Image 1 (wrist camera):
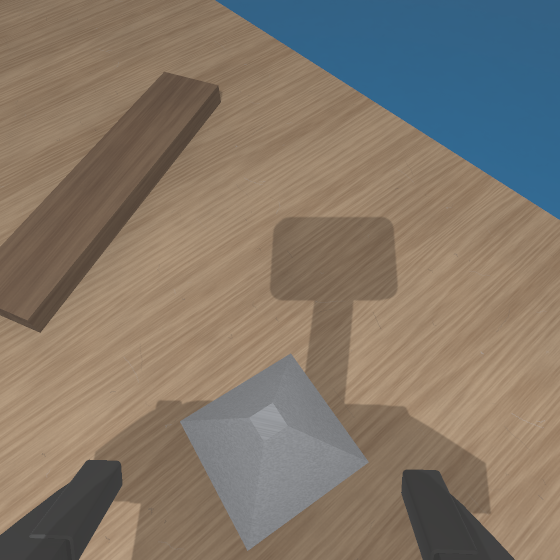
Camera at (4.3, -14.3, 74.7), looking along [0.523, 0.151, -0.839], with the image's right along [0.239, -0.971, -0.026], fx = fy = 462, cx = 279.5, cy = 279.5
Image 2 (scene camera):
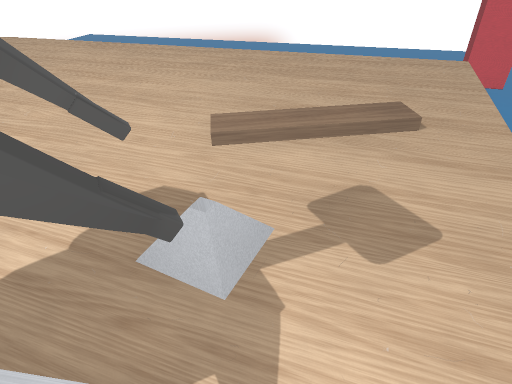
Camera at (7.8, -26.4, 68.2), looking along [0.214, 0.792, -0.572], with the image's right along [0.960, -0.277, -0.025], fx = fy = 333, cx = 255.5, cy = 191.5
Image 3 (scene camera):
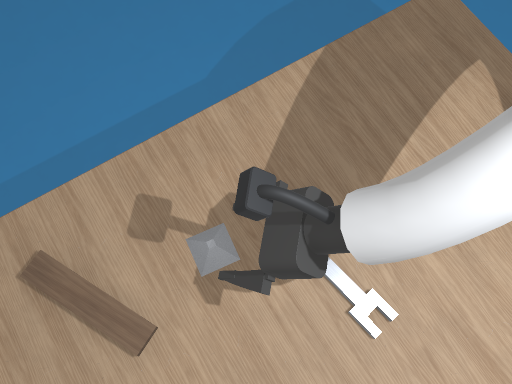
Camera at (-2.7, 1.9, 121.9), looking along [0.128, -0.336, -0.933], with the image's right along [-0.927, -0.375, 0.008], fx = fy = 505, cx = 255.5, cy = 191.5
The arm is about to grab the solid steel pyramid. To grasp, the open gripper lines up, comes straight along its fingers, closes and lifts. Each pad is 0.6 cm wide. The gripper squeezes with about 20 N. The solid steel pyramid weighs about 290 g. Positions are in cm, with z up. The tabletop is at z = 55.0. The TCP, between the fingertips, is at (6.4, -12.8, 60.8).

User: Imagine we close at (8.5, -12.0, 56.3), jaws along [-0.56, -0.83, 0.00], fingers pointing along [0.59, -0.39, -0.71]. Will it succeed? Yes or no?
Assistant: No
